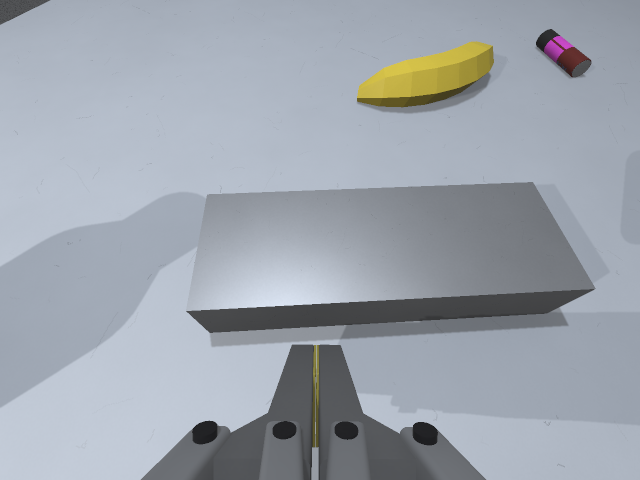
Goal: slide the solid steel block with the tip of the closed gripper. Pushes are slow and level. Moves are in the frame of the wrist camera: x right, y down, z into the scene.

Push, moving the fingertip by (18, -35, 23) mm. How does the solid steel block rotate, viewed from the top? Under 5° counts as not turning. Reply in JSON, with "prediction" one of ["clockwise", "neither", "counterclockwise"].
{"prediction": "clockwise"}

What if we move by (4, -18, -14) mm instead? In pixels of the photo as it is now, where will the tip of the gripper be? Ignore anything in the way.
(327, 336)

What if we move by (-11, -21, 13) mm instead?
(288, 307)

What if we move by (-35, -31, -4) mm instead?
(215, 291)
